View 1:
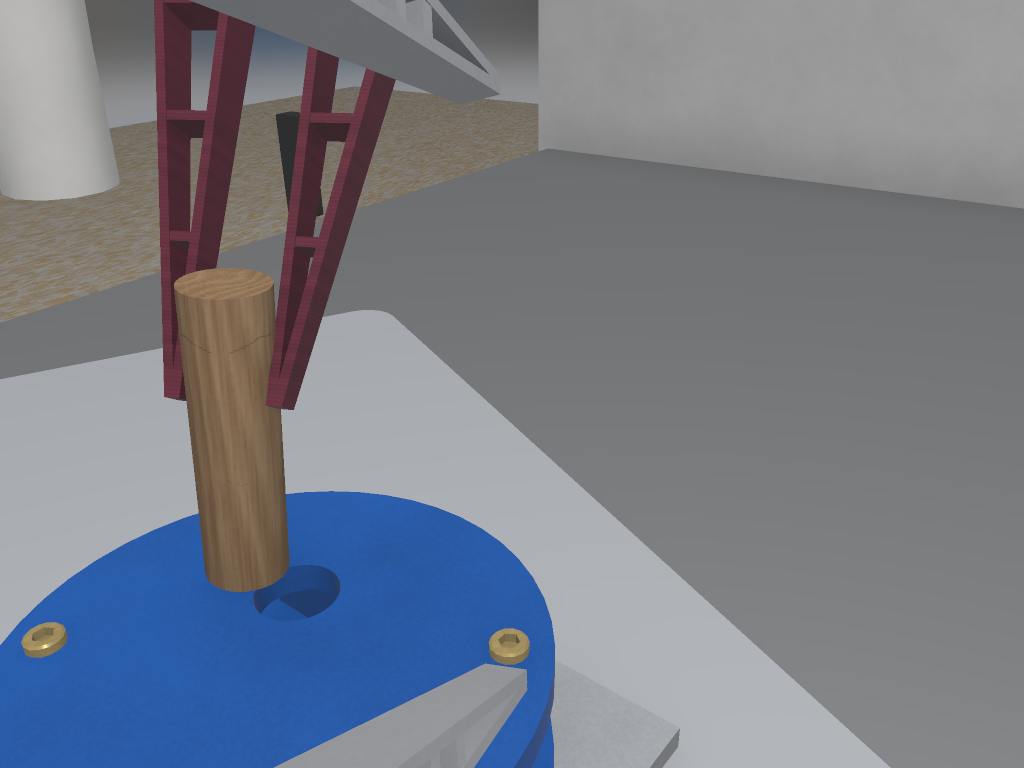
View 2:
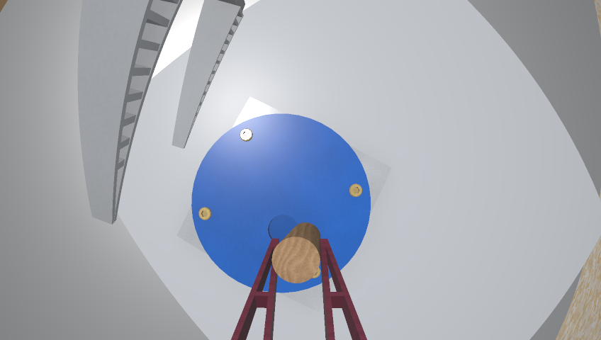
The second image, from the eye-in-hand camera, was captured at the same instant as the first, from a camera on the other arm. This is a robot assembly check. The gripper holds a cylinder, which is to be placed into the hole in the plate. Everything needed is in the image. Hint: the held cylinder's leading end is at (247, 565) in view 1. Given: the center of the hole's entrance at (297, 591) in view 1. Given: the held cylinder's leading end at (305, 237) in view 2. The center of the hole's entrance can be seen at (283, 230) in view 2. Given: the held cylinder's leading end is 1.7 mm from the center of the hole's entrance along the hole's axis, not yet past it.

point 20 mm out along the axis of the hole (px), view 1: (283, 500)
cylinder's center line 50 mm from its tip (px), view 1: (227, 318)
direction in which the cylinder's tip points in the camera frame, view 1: [-0.06, 0.90, 0.43]
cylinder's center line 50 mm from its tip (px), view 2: (297, 256)
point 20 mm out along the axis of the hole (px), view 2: (280, 233)
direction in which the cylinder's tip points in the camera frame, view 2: [0.08, 0.08, 0.99]
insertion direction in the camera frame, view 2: [0.01, 0.11, 0.99]
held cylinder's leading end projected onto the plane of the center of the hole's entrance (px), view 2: (305, 237)
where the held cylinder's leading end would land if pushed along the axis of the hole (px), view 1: (249, 572)

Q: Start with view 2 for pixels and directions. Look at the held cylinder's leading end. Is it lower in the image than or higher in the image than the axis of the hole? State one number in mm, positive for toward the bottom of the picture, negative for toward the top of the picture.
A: 3.6

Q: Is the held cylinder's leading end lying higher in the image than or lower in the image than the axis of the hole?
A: lower

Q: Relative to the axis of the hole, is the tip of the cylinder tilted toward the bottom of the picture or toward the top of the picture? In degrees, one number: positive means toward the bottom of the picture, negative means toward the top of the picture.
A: -2

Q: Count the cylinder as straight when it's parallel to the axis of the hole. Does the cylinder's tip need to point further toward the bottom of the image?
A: Yes

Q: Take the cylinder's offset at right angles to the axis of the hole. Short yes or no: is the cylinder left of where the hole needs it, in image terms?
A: No

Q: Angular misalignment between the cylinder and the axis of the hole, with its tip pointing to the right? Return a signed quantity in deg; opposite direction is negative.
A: 4

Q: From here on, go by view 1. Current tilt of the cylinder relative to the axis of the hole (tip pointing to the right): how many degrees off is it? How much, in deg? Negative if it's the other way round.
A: -4
